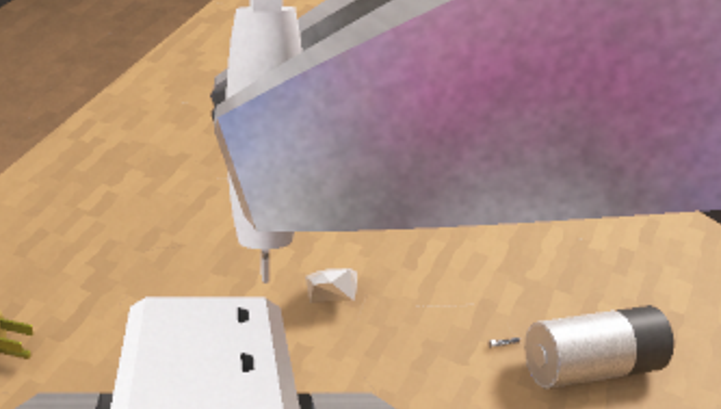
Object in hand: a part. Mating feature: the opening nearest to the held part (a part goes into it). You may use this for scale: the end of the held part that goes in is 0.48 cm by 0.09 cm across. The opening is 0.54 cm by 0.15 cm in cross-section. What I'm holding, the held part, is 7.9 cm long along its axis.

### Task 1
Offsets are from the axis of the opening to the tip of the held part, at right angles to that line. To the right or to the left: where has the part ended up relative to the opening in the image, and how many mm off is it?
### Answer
To the right, 2.8 mm
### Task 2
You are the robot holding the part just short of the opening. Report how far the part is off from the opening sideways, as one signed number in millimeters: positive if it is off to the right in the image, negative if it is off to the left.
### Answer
+2.8 mm
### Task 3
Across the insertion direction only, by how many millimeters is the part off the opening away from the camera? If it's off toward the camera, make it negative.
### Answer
+3.0 mm
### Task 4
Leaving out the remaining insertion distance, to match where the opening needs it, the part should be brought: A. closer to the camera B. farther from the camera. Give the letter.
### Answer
A
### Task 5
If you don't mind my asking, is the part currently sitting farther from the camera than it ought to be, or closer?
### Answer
farther
